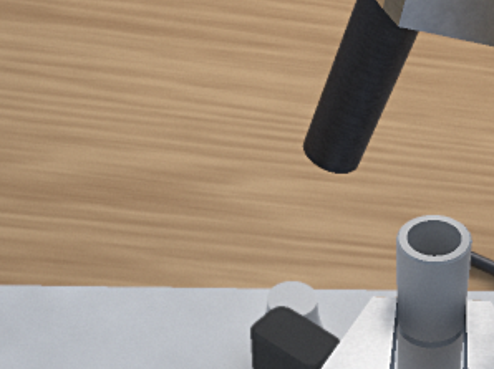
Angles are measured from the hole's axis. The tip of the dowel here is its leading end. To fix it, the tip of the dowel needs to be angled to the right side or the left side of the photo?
It needs to be angled to the right side.

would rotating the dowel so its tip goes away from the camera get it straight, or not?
no

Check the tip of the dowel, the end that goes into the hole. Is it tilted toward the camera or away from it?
Away from it

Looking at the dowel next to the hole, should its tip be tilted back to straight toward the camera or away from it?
Its tip should be tilted back toward the camera.

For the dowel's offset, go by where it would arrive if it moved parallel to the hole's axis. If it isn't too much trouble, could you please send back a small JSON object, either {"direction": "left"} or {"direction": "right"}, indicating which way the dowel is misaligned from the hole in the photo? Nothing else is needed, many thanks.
{"direction": "left"}

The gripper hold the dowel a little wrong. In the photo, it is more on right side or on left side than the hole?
Left side

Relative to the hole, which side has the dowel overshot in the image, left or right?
Left

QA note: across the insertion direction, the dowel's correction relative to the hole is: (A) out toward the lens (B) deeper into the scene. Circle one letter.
B

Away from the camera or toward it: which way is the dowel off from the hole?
toward
